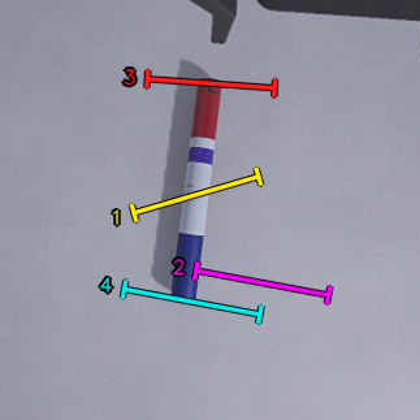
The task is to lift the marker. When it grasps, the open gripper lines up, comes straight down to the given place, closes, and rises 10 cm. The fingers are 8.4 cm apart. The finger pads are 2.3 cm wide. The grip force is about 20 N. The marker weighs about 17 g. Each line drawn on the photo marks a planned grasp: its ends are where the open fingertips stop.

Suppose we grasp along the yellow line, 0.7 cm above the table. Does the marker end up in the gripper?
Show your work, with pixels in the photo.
Open fingertips: (134, 212) and (258, 176)
Way in: clear.
The fingers overlap it by 0.9 cm from their tips.
Width at the pads: 2.5 cm
Once gripped, the pads press on it head-on.
Weight: about 17 g
Center of mass: (196, 187), 0.5 cm horizontally from the middle of where it's gripped
The pads can hold that.
Answer: Yes.
